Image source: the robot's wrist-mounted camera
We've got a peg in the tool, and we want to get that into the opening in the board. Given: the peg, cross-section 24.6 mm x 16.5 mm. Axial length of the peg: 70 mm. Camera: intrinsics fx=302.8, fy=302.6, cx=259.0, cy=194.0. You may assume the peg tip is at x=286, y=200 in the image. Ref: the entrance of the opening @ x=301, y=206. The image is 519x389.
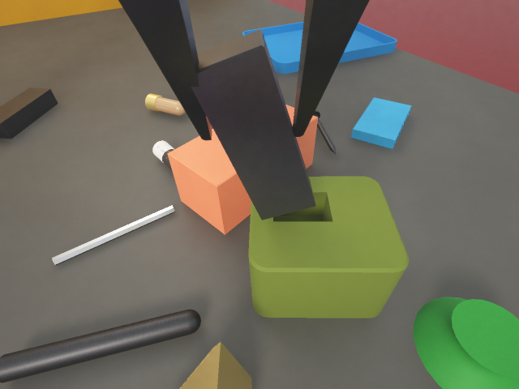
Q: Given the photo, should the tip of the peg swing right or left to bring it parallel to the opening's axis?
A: Left
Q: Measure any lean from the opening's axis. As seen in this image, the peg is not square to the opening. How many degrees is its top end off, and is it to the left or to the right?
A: 18 degrees, to the left
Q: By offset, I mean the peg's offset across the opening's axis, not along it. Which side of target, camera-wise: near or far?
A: Near.
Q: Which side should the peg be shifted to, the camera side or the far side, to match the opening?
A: The far side, 7 mm.
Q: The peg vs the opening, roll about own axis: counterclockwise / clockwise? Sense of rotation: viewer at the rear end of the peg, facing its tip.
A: Counterclockwise
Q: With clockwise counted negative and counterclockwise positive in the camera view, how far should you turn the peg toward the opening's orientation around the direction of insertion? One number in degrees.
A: -3°
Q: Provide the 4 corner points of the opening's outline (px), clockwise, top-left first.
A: x=272, y=192, x=326, y=192, x=332, y=221, x=273, y=221
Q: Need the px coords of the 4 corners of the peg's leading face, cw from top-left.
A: x=262, y=196, x=309, y=182, x=314, y=206, x=263, y=219
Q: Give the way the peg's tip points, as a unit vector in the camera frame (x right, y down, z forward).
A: [0.33, 0.68, 0.66]
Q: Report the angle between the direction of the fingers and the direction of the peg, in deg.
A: 23 deg
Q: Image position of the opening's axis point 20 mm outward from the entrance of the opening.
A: x=304, y=175
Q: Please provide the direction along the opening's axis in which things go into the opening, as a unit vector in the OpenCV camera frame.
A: [0.02, 0.71, 0.70]
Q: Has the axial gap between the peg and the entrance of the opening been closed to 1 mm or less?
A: No
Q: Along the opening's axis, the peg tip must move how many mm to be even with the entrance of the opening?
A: 10 mm
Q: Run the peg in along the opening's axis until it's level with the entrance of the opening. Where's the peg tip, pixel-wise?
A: x=286, y=215
